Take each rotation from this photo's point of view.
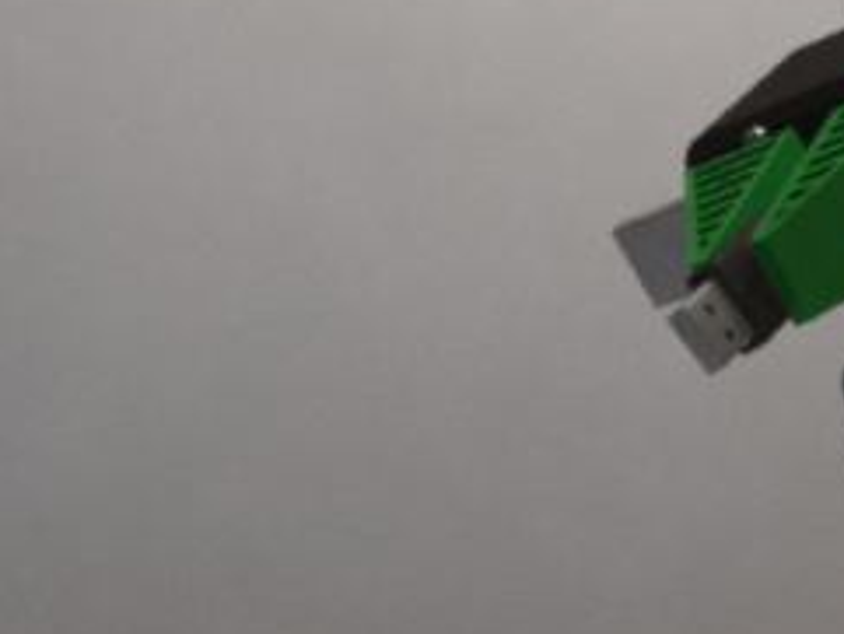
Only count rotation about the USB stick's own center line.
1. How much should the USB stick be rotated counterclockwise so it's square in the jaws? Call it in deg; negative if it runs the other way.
-10
